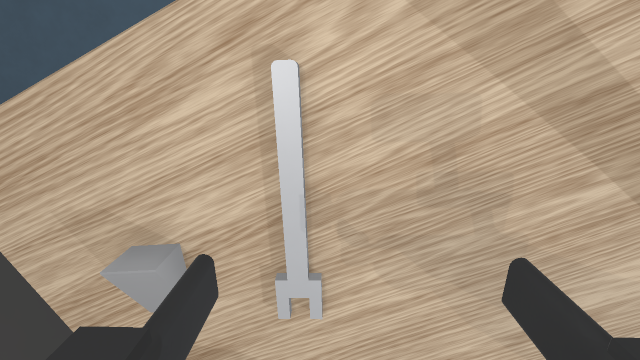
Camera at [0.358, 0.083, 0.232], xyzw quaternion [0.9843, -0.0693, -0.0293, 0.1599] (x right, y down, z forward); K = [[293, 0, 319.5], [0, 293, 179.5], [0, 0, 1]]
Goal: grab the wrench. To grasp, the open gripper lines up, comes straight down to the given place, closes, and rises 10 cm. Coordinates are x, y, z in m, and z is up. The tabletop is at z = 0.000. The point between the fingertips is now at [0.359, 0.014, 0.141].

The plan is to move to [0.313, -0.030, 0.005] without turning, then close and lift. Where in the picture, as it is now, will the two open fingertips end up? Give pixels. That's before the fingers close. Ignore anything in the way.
[237, 225] and [357, 226]

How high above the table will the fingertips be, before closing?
0.005 m

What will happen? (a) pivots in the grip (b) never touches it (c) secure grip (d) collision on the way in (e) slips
c

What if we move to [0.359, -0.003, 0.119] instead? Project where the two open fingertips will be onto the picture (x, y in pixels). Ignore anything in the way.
[244, 277] and [474, 281]

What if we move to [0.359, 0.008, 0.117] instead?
[240, 253] and [472, 256]
